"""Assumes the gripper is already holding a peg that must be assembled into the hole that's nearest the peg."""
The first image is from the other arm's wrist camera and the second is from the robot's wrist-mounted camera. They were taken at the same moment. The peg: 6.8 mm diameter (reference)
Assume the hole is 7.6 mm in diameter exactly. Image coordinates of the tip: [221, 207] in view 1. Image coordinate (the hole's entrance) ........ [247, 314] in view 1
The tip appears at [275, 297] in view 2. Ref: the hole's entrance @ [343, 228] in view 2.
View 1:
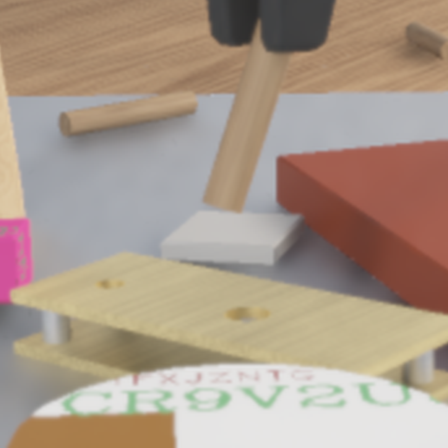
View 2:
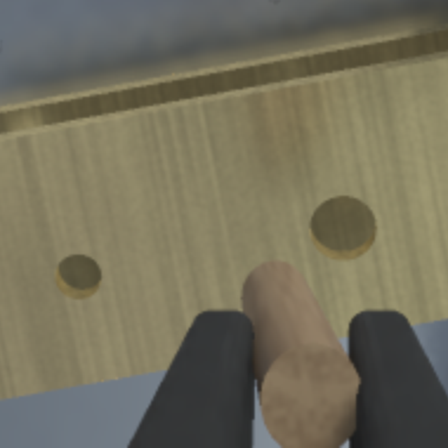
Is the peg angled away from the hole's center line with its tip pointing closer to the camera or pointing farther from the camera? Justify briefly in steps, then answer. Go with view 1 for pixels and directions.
If it were straight, the peg would be seen about 76° from end-on
It's seen about 86° from end-on
Its rear end leans 86 - 76 = 10° farther from the camera, so its tip points closer to the camera
Answer: Closer

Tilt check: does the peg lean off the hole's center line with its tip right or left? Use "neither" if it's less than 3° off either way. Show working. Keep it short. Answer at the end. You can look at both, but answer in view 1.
Tip at [221, 207]
20 mm back along its center line: [259, 86]
If it were straight, that would be at [220, 83]
The difference has a component of 40.0 px right
At about 6.32 px/mm, that's 40.0 / 6.32 = 6.3 mm
Its rear end leans asin(6.3 / 20) = 18° that way, so its tip points left
Answer: Left

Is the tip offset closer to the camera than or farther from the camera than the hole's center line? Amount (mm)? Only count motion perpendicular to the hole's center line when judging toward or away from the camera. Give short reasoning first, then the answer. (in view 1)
View 1: tip at [221, 207], hole at [247, 314]
View 2: tip at [275, 297], hole at [343, 228]
Let g be the gap along the axis, d the offset away from view 1's camera, and s the offset to the right in view 1
s ≈ -4.1 mm
In view 1 it looks 17.4 mm out along the axis: 0.95 g + 0.3 d = 17.4
In view 2 it looks 5.9 mm out along the axis: 0.44 g - 0.63 d - 0.64 s = 5.9
Solving: g = 16.4 mm, d = 6.2 mm
Answer: Farther, 6.2 mm
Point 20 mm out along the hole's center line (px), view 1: [246, 193]
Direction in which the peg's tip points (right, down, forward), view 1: [-0.28, 0.92, 0.27]
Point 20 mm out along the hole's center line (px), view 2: [350, 326]
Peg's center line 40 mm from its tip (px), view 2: [309, 392]
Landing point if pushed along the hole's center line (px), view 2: [278, 220]
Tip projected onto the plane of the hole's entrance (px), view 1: [222, 303]

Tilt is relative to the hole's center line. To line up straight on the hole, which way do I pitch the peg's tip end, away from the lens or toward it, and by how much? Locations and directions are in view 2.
Toward the lens, 20°

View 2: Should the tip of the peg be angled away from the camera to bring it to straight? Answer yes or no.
no

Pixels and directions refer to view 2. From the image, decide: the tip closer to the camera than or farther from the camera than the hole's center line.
Closer

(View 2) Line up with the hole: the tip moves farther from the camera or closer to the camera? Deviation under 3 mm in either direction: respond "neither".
neither

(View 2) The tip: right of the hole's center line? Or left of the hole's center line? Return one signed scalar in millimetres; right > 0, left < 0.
-7.3

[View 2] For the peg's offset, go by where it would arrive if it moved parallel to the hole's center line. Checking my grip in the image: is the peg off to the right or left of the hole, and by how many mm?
Left, 7.3 mm
